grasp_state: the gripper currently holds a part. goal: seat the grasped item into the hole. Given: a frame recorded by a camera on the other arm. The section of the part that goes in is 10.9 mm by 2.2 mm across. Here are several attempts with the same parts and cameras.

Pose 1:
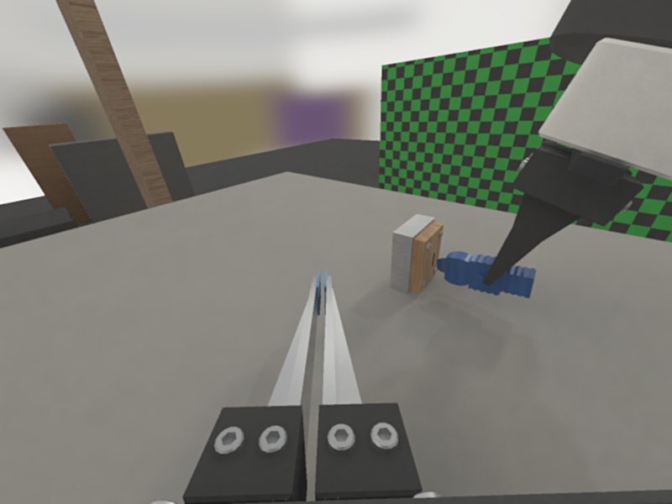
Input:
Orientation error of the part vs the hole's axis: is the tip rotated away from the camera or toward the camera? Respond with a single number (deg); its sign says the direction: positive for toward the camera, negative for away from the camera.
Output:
-2
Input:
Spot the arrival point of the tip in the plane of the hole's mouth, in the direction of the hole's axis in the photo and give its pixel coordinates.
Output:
[431, 262]
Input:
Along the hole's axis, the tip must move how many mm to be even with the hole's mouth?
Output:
4.0 mm

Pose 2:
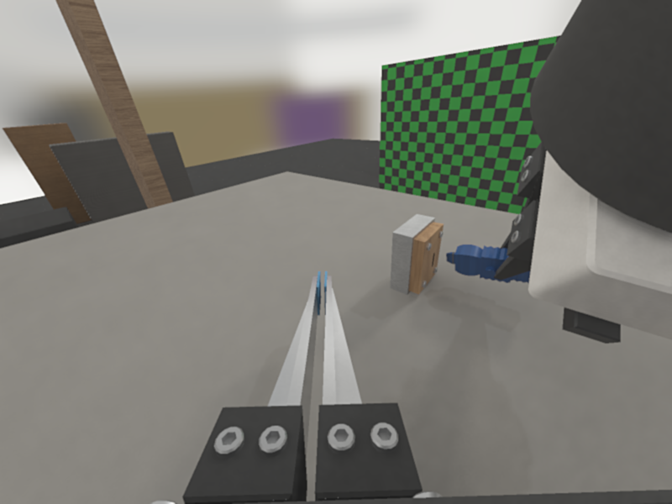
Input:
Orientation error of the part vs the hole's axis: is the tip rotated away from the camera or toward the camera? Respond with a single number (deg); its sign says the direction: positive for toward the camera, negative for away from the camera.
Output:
3
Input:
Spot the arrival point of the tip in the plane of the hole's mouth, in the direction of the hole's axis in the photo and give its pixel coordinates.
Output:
[436, 254]
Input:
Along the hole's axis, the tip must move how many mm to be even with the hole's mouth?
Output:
6.9 mm

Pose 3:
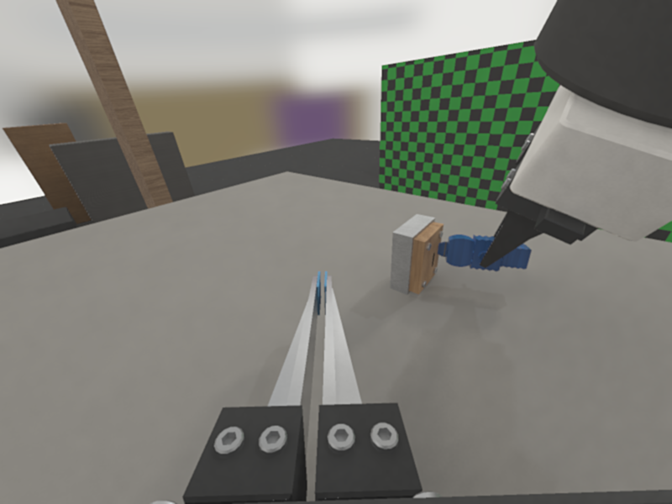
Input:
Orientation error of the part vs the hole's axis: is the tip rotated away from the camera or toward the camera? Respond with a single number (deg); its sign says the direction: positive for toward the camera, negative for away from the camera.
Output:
20
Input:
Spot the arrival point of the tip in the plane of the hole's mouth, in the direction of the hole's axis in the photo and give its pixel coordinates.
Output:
[437, 248]
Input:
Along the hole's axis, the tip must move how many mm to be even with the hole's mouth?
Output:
0.6 mm

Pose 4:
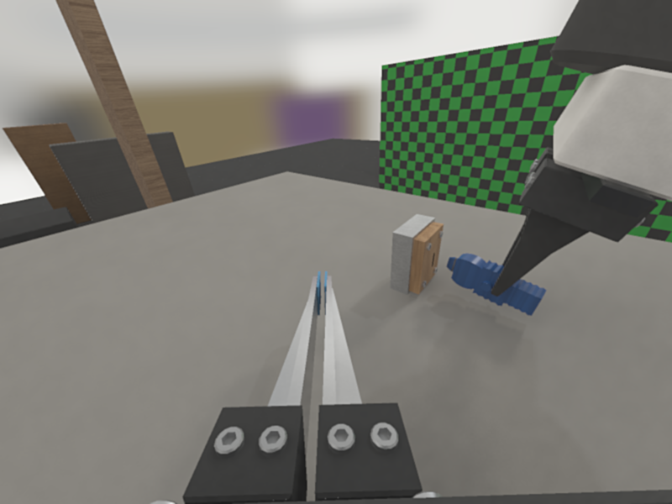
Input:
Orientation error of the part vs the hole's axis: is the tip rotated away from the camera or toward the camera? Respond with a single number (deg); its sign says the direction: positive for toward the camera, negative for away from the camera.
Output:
-3
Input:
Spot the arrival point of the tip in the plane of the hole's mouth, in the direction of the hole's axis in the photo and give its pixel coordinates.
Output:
[433, 257]
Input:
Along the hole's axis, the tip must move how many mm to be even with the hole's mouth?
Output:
9.7 mm

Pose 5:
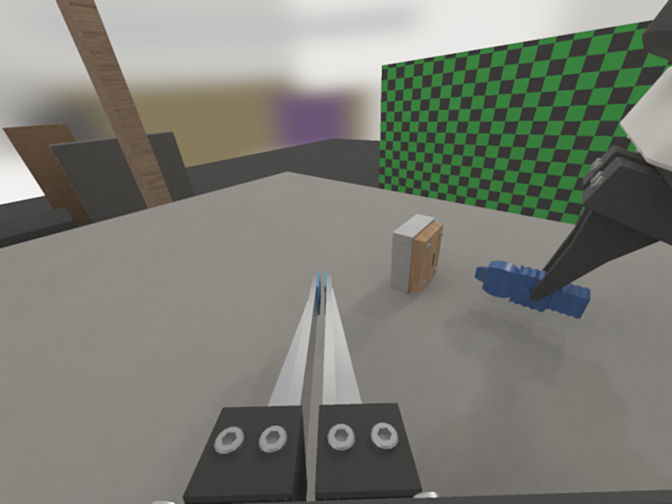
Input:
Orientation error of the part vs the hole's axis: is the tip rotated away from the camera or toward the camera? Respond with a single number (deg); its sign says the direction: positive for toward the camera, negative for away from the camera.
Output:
0
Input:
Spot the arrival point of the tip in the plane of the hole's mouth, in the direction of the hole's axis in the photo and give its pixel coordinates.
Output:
[433, 259]
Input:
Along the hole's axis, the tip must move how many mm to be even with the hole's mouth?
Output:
26.9 mm

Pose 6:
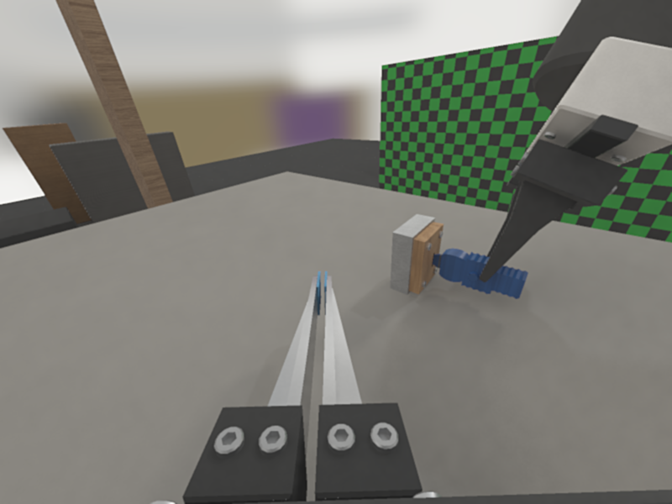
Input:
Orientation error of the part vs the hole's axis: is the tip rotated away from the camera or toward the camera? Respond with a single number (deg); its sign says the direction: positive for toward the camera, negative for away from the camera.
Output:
0
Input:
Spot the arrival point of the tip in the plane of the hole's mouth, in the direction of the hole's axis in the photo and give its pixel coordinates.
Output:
[433, 259]
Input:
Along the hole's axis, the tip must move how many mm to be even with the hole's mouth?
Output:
0.2 mm

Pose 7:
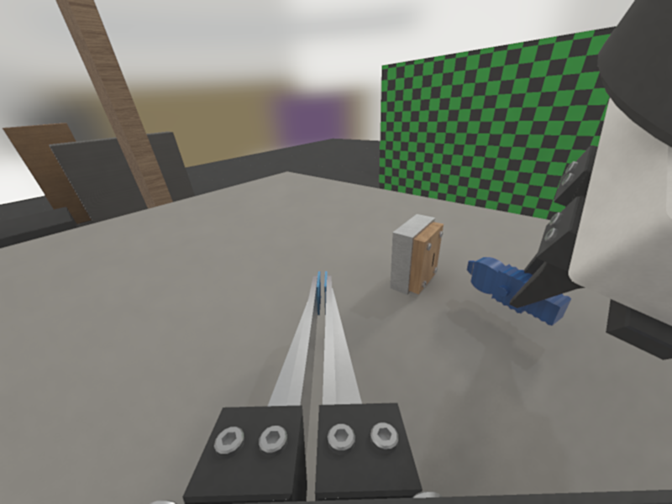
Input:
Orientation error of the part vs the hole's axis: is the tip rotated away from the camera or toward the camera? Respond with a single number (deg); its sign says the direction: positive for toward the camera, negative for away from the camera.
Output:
-18
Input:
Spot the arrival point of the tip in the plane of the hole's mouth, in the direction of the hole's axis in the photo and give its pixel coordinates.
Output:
[435, 256]
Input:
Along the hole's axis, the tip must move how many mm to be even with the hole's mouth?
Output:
21.3 mm

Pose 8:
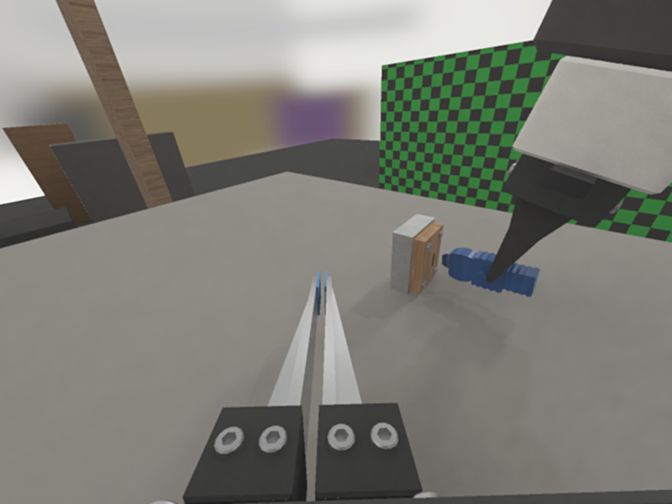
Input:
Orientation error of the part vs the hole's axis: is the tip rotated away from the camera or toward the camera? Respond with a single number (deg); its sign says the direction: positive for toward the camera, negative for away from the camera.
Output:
-6
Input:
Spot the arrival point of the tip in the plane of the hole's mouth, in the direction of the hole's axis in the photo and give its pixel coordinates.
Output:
[434, 257]
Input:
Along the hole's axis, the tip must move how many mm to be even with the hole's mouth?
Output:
5.1 mm
